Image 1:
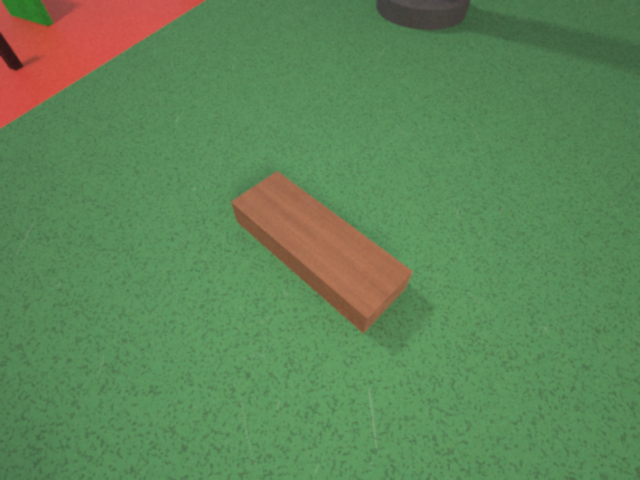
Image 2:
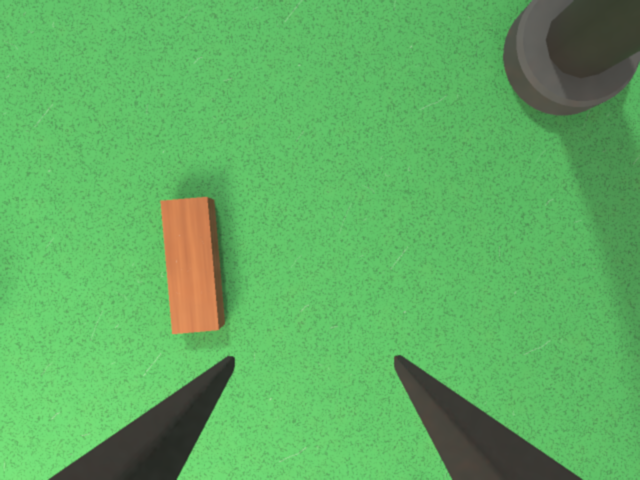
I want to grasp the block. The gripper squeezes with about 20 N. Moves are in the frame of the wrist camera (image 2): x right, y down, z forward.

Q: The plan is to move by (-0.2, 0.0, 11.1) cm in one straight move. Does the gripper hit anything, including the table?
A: No.
